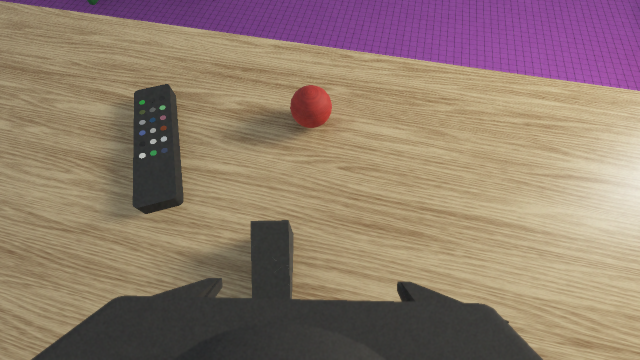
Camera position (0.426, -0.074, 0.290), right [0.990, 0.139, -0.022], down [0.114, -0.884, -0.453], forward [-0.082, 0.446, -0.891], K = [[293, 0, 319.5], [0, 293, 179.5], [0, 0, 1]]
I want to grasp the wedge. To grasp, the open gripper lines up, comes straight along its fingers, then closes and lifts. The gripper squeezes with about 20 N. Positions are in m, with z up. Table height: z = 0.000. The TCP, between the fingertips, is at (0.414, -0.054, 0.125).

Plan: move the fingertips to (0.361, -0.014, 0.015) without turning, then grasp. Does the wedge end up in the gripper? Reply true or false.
true

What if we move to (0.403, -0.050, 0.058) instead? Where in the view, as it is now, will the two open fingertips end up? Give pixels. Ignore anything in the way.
(238, 287) and (363, 290)

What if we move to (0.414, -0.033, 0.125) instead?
(233, 244) and (397, 246)

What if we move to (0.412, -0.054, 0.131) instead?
(214, 280) and (395, 283)

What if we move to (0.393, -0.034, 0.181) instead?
(143, 204) and (374, 207)
